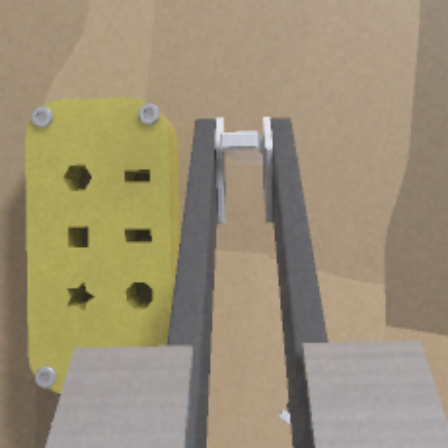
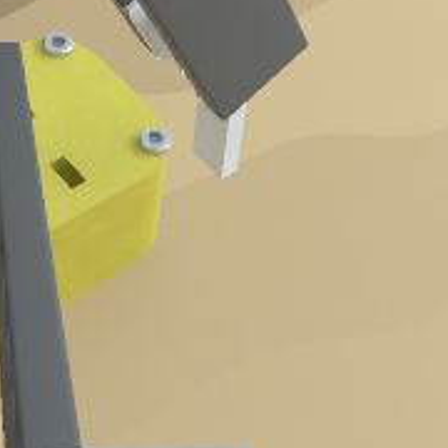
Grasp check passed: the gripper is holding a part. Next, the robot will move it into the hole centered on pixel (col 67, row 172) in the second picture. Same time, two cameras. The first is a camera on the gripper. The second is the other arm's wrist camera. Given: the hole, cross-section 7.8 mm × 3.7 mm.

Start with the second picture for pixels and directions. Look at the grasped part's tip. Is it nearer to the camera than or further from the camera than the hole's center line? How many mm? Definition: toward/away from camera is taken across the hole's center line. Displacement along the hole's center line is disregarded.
25.2 mm nearer

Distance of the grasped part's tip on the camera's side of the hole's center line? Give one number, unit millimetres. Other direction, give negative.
25.2

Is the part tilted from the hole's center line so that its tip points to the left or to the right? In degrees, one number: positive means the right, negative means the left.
2
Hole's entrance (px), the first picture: (137, 176)
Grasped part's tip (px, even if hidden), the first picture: (254, 158)
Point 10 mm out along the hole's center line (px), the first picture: (131, 174)
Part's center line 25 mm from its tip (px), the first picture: (247, 150)
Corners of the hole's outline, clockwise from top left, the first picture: (124, 170), (149, 169), (150, 181), (124, 182)
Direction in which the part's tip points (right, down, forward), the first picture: [0.07, 0.04, 1.00]
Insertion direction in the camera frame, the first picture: [0.02, 0.04, 1.00]
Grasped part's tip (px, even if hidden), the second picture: (214, 162)
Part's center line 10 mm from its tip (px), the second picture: (219, 121)
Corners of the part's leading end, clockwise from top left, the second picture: (196, 154), (207, 147), (232, 171), (221, 177)
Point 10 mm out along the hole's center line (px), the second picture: (69, 139)
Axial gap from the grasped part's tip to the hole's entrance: 37.7 mm
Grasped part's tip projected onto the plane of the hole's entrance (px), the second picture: (192, 292)
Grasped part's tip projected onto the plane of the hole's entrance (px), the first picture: (256, 167)
